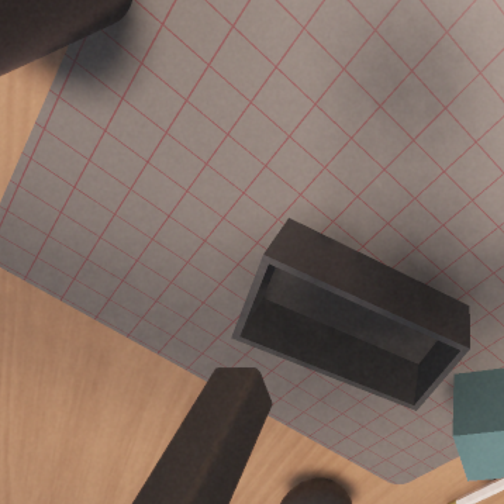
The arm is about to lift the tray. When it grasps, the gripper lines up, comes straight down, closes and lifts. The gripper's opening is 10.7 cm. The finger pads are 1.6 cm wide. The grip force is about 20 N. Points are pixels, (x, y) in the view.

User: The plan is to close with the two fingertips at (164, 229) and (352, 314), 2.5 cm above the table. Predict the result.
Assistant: It's held firmly, and lifts cleanly.
